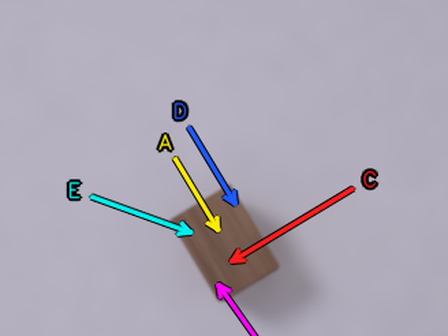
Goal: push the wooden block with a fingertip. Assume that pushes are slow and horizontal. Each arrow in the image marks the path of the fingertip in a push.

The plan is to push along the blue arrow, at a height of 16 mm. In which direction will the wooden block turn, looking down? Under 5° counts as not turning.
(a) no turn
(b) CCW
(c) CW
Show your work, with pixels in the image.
The push goes from (189, 127) to (235, 203).
In the image, it goes mostly down.
The center of mass is at (227, 246).
The push's line passes right of the center of mass.
Pushing down, right of the center of mass, turns it clockwise.
Answer: c
